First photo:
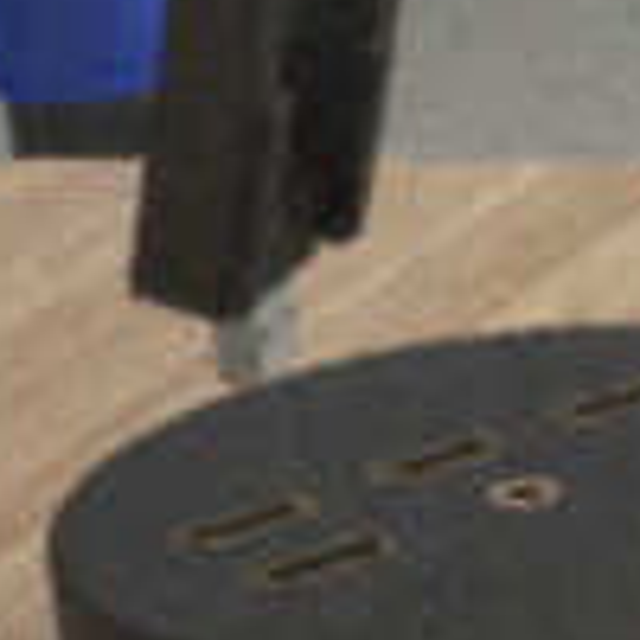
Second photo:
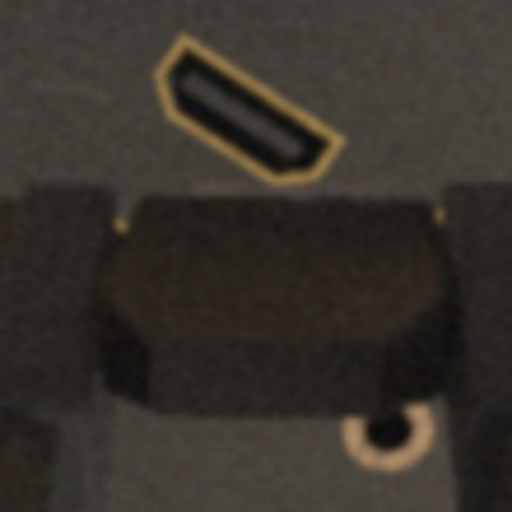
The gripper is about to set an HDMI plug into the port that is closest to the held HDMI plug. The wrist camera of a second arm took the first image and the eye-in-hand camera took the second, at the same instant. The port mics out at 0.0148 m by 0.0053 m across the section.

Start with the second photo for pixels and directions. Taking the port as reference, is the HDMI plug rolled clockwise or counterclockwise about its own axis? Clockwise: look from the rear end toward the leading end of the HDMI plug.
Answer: counterclockwise
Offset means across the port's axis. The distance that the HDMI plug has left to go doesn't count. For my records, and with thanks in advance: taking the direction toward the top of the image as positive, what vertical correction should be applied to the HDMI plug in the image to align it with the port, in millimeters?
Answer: +2.6 mm
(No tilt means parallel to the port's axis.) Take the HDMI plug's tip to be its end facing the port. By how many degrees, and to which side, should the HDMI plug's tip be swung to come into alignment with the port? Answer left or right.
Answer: 2 degrees, left
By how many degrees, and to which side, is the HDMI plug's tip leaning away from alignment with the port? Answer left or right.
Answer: 2 degrees, right
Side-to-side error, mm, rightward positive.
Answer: 4.1 mm
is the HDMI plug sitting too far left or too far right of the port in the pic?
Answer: too far right
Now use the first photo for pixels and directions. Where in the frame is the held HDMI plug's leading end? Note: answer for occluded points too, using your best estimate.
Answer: [264, 360]
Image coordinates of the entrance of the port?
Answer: [246, 523]
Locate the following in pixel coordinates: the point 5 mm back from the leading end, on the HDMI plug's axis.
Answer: [257, 317]
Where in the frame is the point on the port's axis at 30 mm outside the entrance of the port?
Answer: [212, 262]
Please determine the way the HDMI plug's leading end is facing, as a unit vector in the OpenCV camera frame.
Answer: [0.13, 0.95, 0.29]
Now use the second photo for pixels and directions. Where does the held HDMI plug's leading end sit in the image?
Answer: [291, 210]
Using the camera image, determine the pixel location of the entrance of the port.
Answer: [242, 118]
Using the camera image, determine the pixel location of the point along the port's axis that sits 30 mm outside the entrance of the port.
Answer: [228, 227]
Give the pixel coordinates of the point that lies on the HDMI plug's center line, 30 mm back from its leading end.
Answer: [269, 358]
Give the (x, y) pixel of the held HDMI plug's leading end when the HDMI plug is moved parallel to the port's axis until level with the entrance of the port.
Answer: [292, 149]
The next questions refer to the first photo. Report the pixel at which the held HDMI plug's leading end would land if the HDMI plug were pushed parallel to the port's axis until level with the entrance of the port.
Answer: [283, 510]
